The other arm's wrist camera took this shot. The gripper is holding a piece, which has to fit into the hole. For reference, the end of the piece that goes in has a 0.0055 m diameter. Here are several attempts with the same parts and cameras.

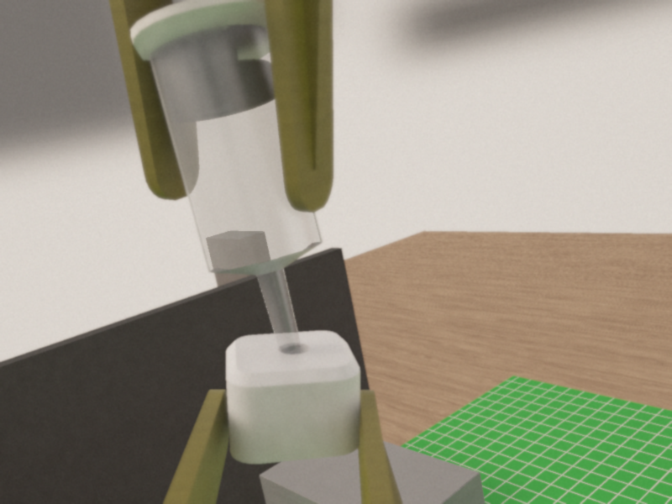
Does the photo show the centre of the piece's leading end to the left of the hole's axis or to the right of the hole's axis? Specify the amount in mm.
0.8 mm left
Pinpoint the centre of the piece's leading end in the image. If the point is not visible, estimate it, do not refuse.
[290, 348]
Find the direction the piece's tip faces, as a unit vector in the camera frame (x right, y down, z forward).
[0.25, 0.96, 0.09]
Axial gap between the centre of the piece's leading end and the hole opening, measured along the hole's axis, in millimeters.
0.7 mm

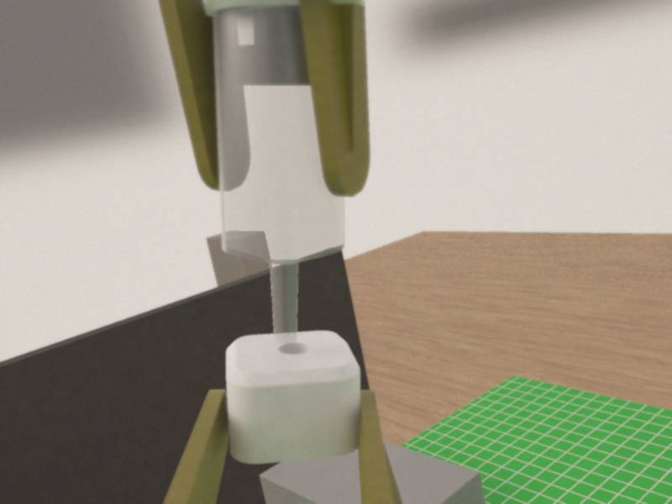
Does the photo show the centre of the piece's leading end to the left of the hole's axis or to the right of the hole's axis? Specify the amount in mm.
1.7 mm left
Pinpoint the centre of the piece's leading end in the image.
[285, 339]
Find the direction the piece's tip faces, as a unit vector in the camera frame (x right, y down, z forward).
[0.00, 0.97, 0.23]
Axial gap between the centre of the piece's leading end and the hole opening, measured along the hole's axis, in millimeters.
2.9 mm

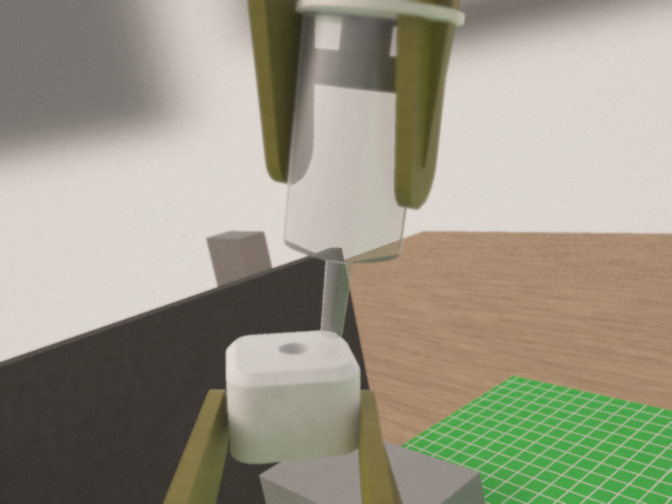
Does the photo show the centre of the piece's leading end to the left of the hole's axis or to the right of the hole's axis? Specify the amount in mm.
7.7 mm right
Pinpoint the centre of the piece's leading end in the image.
[331, 334]
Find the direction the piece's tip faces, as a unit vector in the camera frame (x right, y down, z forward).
[-0.11, 0.95, 0.28]
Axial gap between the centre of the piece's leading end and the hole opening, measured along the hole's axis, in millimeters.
2.5 mm

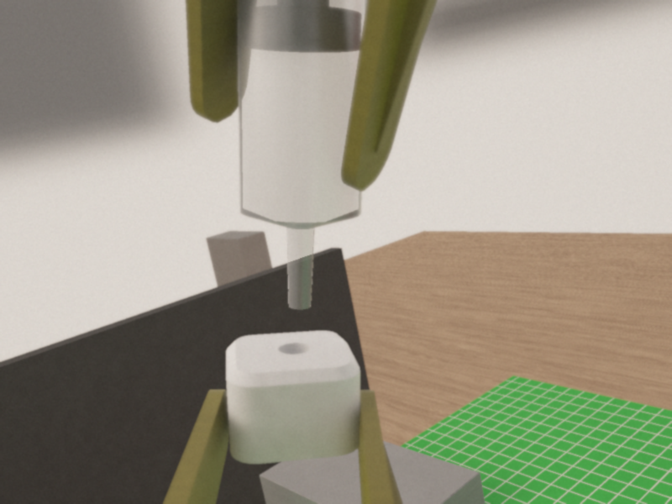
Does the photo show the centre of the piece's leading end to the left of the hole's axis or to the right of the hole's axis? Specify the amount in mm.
1.3 mm right
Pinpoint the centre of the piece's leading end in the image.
[299, 306]
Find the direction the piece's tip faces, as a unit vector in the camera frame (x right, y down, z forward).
[-0.02, 0.97, 0.24]
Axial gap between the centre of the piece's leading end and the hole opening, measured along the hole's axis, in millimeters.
9.3 mm

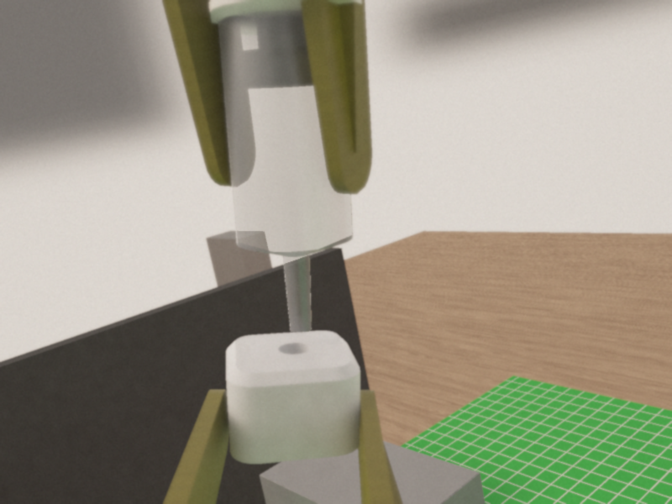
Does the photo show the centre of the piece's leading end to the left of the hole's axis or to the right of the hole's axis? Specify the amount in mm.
1.5 mm right
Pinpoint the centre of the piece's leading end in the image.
[300, 329]
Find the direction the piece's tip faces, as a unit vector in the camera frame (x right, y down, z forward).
[0.05, 0.97, 0.22]
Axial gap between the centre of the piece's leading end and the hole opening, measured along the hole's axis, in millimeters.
2.9 mm
